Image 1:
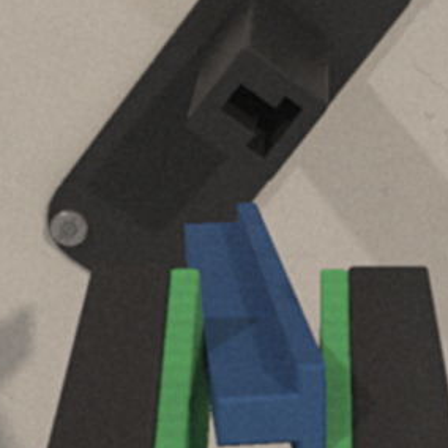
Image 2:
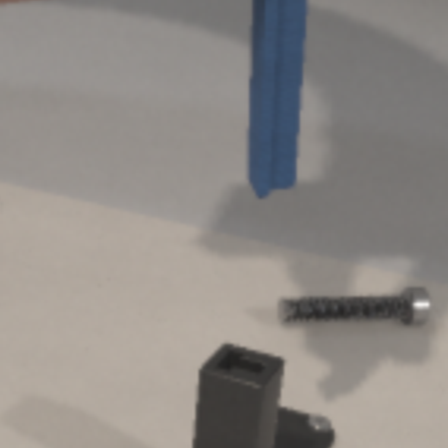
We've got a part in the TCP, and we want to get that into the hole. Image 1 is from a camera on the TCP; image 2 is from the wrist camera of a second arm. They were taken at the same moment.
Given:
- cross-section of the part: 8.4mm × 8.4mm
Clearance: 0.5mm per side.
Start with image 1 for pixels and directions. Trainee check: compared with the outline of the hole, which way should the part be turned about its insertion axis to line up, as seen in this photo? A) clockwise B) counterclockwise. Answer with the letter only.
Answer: A
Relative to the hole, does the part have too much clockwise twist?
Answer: No.
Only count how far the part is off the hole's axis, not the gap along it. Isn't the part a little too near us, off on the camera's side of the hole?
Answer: No
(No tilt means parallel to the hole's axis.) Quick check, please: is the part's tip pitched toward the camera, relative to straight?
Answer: No
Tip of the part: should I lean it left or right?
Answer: Right.
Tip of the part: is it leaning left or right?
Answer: Left.
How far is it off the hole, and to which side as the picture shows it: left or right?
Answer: 2.4 mm to the left
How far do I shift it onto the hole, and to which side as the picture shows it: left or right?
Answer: 2.4 mm to the right
